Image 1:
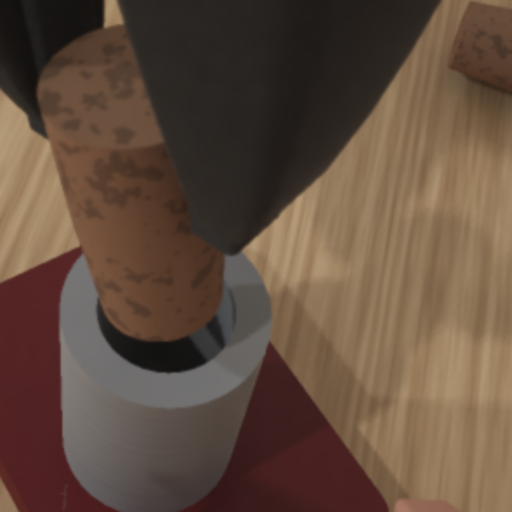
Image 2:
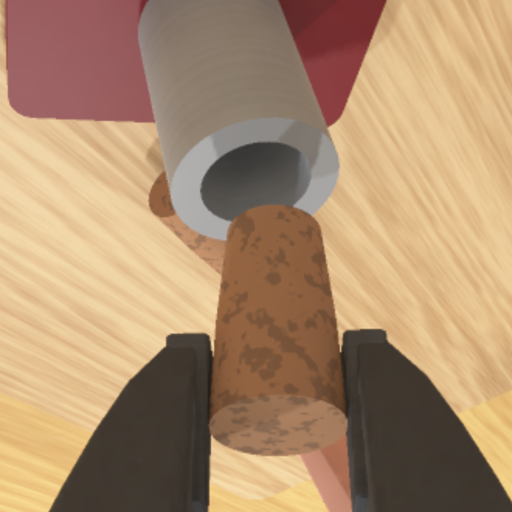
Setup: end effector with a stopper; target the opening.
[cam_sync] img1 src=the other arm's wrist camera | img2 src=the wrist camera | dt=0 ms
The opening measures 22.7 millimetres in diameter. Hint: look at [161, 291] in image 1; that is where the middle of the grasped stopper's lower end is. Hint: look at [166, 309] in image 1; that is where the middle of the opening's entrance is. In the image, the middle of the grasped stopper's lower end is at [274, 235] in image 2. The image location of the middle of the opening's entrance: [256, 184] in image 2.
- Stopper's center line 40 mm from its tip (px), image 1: [133, 88]
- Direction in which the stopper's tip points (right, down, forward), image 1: [0.07, 0.65, 0.75]
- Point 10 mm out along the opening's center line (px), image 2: [267, 221]
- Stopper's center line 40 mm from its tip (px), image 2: [278, 421]
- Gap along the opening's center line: 11.1 mm
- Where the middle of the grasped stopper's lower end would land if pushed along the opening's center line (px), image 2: [262, 195]
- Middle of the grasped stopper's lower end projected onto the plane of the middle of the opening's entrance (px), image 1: [157, 326]

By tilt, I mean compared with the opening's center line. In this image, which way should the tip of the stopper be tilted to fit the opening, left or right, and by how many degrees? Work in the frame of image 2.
Left, 12 degrees

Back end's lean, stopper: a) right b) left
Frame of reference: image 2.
b

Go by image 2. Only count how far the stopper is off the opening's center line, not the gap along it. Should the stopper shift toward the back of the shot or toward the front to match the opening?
Toward the front

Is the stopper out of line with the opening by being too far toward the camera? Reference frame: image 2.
No

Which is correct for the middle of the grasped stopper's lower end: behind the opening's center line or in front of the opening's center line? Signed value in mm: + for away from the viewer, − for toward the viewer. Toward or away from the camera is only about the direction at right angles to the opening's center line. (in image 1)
-3.4

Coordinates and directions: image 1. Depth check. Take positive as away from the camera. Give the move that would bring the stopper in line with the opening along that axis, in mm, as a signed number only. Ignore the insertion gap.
+3.4

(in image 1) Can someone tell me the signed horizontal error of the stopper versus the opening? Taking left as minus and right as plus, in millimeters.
-1.1 mm

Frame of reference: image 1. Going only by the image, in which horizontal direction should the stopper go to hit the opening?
Rightward
